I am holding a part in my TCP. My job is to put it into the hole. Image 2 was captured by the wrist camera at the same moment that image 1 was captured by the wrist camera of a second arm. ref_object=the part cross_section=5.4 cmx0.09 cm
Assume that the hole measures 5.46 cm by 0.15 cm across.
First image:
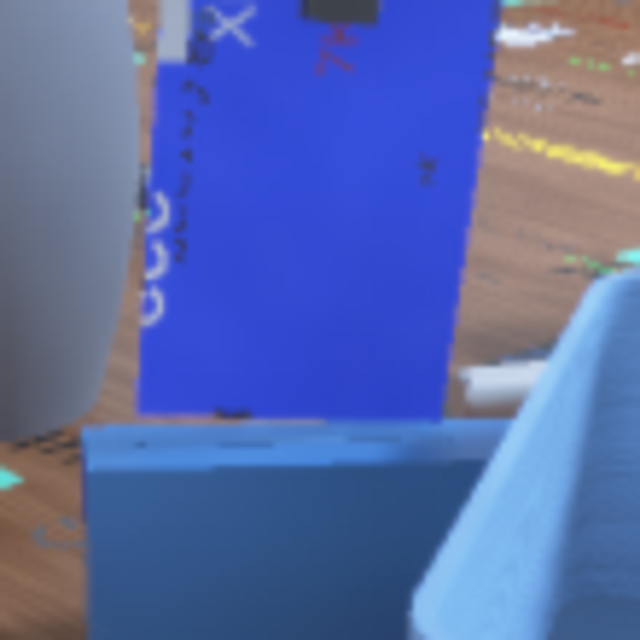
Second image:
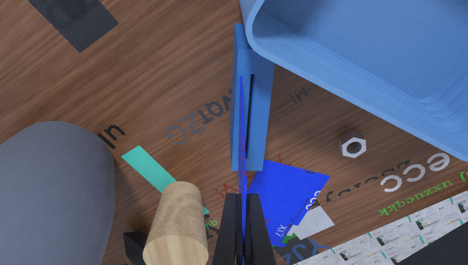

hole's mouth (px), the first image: [294, 440]
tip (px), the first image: [290, 418]
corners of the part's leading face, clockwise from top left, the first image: [144, 414], [431, 421], [432, 423], [144, 415]
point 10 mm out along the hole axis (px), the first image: [297, 384]
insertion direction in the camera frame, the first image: [-0.03, 0.84, 0.54]
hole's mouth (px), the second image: [248, 120]
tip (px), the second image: [239, 122]
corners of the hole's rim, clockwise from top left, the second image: [250, 76], [253, 76], [247, 158], [244, 158]
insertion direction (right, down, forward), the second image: [-0.04, -0.57, 0.82]
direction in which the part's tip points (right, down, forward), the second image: [0.00, -0.52, 0.85]
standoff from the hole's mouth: 2 mm
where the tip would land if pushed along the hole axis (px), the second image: [239, 120]
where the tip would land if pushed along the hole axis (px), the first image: [290, 428]

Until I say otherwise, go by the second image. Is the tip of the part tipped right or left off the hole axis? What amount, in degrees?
2 degrees right

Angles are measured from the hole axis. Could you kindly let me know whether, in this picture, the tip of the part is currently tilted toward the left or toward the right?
The tip is tilted toward the right.

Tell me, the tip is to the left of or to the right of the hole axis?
left

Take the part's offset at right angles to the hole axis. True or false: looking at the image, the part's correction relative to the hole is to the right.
True

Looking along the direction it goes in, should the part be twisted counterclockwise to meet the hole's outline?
No.

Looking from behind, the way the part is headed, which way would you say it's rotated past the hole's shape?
Counterclockwise.

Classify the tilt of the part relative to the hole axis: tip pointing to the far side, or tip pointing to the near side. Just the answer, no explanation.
far side

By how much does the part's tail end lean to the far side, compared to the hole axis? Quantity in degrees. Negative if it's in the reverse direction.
-4
